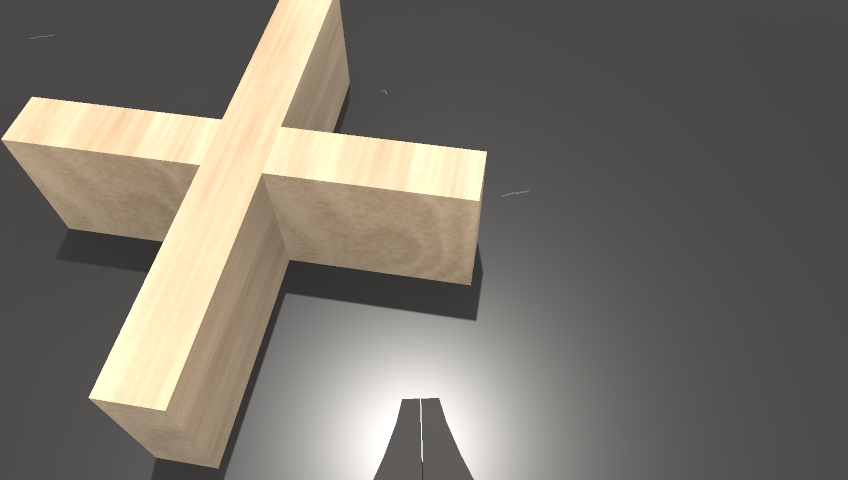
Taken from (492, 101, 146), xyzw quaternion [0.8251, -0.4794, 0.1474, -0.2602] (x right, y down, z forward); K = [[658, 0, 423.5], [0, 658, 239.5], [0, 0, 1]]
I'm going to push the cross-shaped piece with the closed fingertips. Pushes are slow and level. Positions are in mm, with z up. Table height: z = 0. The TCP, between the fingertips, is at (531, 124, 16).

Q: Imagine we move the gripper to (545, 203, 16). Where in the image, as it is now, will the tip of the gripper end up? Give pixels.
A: (169, 219)

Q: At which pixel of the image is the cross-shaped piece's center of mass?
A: (257, 193)

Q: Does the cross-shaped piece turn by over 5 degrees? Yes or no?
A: Yes

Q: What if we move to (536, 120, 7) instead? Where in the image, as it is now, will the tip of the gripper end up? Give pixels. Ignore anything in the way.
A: (447, 427)

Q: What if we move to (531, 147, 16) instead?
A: (328, 372)

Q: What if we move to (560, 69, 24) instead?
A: (754, 420)

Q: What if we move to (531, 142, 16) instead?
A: (346, 382)

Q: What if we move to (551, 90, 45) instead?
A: (662, 361)
